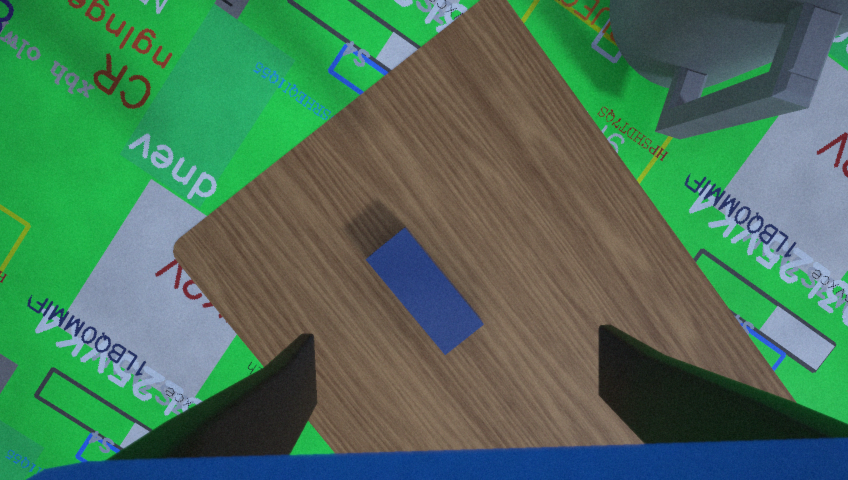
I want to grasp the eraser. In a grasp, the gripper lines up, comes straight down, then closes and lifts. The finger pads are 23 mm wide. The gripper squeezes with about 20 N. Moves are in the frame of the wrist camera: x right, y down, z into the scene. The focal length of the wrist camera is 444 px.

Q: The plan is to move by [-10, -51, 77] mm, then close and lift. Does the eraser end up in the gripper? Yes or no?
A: No

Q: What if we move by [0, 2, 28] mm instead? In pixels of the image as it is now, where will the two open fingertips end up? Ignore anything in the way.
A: [333, 353] and [569, 346]
